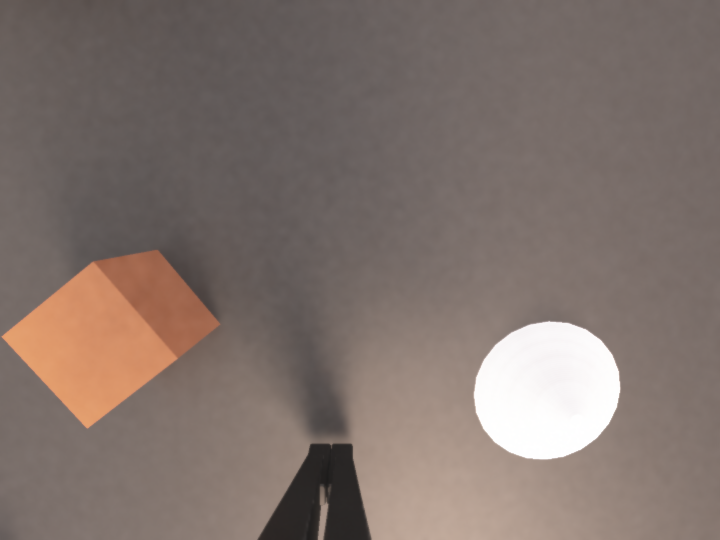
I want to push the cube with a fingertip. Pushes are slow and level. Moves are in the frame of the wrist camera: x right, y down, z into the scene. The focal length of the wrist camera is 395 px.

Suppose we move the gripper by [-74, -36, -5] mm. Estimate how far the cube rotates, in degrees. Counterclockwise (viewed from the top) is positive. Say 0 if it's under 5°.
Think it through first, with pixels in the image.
The push goes from [331, 451] to [119, 356].
In the image, it goes mostly left.
The center of mass is at [126, 329]. Projected to the push's height, it's at [146, 319].
The push's line passes below the center of mass.
Pushing left, below the center of mass, turns it clockwise.
Answer: -40
